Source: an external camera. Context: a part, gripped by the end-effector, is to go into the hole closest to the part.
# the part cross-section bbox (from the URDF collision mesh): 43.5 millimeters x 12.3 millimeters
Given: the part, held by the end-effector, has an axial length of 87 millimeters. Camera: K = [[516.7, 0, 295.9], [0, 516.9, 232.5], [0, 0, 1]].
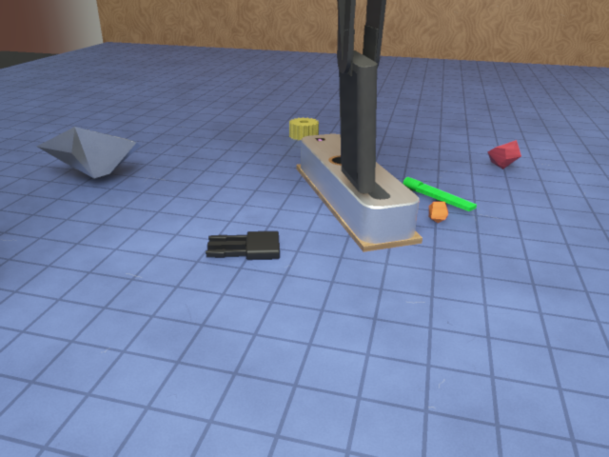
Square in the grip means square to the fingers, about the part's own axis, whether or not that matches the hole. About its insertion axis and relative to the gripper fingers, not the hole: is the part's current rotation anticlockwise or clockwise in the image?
anticlockwise

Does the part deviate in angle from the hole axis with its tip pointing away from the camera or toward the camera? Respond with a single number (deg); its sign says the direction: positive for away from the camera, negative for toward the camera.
5

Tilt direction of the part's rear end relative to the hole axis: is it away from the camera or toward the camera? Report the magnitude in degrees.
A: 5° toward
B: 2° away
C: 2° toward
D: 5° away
A

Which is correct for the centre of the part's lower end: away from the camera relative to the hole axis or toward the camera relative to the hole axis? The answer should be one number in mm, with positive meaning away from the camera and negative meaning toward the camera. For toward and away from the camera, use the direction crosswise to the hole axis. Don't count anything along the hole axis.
-2.0

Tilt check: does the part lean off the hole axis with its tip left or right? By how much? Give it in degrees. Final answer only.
Right, 4°

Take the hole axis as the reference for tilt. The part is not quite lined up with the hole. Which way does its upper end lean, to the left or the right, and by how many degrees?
To the left, 4°

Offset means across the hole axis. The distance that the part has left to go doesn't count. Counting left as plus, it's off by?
10.0 mm

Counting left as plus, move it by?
-10.0 mm

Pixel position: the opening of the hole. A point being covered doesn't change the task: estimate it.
[370, 186]

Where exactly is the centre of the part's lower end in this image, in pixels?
[357, 180]

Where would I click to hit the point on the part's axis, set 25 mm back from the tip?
[357, 148]

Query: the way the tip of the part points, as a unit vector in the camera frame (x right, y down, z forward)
[0.07, 0.84, 0.54]

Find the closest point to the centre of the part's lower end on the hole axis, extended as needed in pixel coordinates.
[371, 179]

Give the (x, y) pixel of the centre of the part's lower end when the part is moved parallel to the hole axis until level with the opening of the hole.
[357, 187]
